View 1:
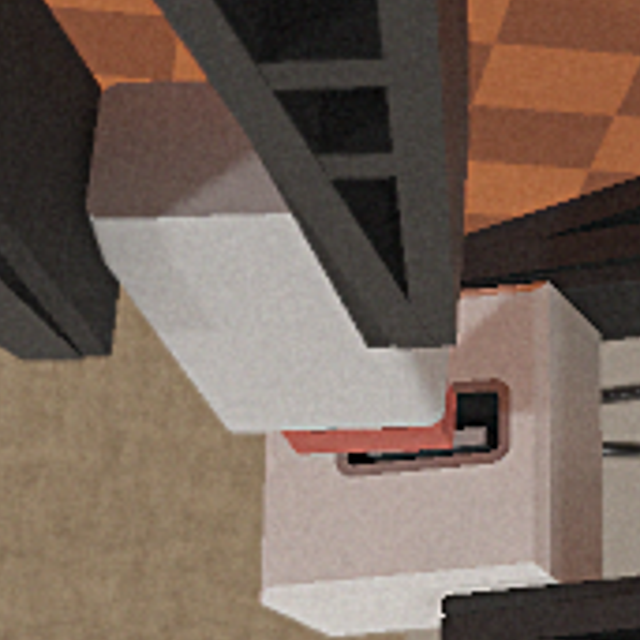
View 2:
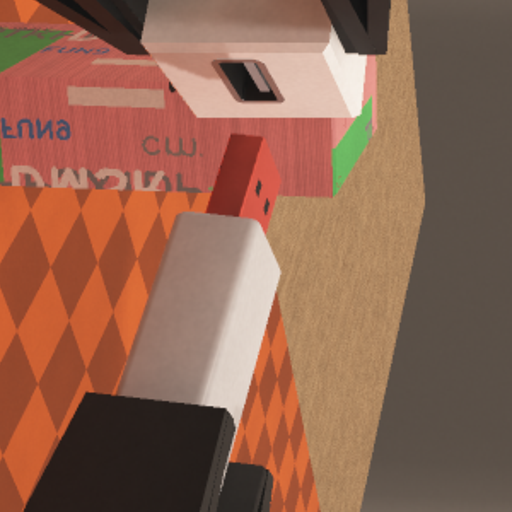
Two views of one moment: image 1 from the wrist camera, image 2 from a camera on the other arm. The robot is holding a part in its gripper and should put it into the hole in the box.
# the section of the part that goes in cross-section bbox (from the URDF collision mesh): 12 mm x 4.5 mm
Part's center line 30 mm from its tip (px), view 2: (188, 382)
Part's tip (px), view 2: (257, 156)
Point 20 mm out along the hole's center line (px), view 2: (228, 225)
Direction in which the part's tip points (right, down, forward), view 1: [0.02, 0.45, 0.89]
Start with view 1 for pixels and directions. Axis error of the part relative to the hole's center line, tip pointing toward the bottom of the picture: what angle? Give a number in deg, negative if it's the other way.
7
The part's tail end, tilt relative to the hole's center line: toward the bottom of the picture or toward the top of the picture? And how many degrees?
Up, 7 degrees
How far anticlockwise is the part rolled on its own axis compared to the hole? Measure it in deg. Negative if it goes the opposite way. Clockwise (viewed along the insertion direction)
-1
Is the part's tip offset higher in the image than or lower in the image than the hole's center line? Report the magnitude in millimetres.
Lower, 3 mm
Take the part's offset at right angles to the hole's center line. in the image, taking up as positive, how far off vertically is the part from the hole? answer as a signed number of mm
-3 mm
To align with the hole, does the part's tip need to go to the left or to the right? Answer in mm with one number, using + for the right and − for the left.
0
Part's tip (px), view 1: (376, 424)
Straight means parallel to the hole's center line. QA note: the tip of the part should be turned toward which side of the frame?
Right
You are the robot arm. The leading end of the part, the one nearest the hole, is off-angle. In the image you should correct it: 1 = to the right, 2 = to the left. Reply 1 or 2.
1
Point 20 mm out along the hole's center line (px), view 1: (329, 359)
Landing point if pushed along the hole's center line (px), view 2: (267, 81)
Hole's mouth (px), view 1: (423, 427)
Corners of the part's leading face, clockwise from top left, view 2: (230, 131), (265, 135), (282, 179), (249, 176)
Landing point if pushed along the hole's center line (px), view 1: (424, 458)
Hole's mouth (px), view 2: (249, 82)
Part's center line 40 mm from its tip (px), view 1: (238, 193)
